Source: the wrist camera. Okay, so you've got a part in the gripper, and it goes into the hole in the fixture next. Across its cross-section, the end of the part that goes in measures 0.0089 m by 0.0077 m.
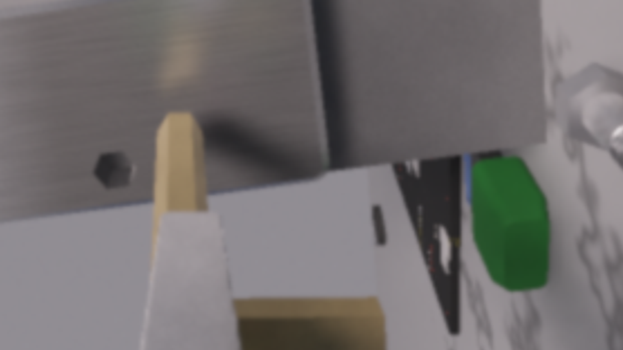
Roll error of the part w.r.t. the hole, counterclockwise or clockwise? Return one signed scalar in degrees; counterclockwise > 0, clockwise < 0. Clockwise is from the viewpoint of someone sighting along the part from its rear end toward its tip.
-9

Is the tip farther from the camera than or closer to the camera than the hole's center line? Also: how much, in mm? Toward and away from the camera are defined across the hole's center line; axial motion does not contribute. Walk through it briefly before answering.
Tip at (179, 130), hole at (114, 170)
Gap along the axis ≈ 10.2 mm
Pushed straight in, it lands at (181, 113)
Its miss has a component of 67.0 px closer to the camera
Scale that way ≈ 4.33 px/mm
Offset = 67.0 / 4.33 = 15.5 mm
Answer: 15.5 mm closer

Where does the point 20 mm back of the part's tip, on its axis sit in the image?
(180, 171)

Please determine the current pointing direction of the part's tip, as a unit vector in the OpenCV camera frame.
[-0.02, -0.28, 0.96]

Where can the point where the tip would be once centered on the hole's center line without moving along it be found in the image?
(109, 190)
